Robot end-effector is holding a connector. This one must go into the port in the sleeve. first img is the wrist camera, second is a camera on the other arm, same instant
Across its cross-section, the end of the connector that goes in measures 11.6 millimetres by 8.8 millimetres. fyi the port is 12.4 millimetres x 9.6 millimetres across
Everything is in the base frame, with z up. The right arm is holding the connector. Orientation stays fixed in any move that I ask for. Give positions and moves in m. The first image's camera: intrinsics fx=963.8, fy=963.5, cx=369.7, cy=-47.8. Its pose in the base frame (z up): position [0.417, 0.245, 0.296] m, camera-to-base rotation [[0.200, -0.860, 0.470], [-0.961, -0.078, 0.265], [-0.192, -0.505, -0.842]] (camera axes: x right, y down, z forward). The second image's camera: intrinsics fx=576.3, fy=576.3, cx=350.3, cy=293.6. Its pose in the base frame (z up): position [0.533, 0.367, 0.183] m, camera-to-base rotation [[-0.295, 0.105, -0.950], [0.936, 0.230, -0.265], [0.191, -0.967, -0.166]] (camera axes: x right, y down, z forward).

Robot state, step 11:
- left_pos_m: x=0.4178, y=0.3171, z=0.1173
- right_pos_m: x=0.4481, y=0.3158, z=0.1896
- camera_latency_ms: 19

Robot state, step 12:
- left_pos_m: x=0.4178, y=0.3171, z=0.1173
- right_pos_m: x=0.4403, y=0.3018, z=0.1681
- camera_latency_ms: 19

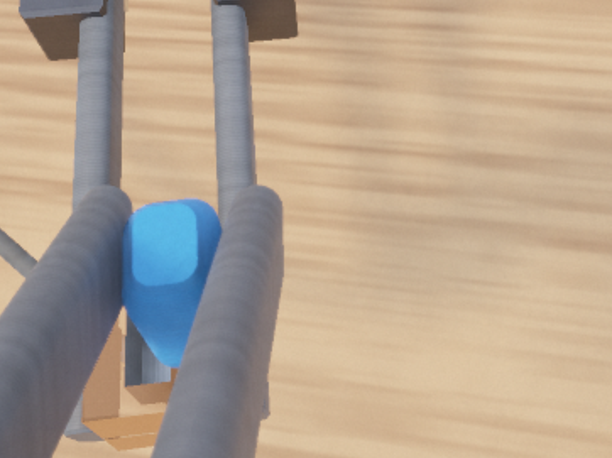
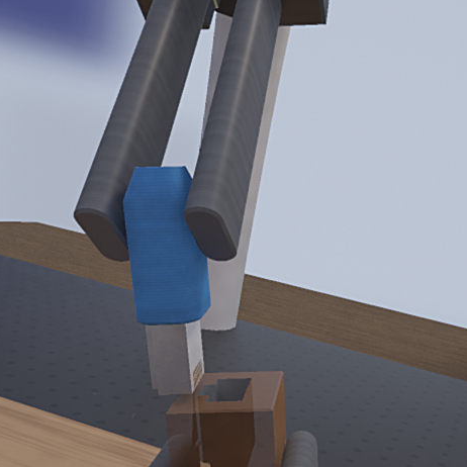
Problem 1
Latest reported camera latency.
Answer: 19 ms

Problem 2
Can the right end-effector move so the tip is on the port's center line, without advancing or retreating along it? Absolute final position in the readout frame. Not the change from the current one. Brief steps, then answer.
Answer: Now at x=0.4403, y=0.3018, z=0.1681
Move by x=-0.0027, y=0.0091, z=0.0020
x: 0.4403 - 0.0027 = 0.4376
y: 0.3018 + 0.0091 = 0.3109
z: 0.1681 + 0.0020 = 0.1701
Answer: x=0.4376, y=0.3109, z=0.1701
